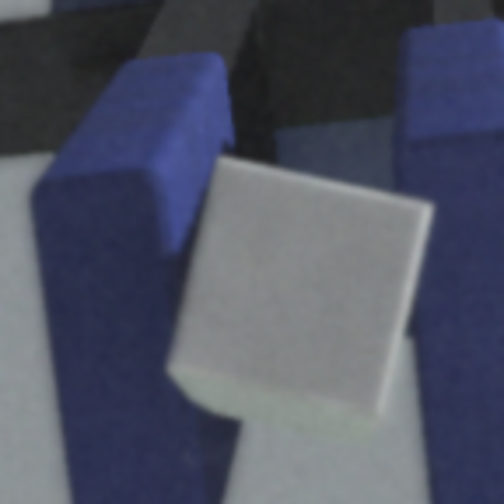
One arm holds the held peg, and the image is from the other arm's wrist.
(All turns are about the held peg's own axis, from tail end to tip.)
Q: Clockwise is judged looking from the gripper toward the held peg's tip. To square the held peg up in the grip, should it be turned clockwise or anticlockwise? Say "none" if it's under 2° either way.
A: Clockwise

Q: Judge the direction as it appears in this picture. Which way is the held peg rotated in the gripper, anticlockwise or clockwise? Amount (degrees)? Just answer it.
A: 19° clockwise

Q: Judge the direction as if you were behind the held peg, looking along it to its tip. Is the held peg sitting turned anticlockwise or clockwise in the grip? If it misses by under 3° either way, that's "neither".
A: Anticlockwise

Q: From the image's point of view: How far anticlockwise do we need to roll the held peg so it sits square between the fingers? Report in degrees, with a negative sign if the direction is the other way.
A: 19
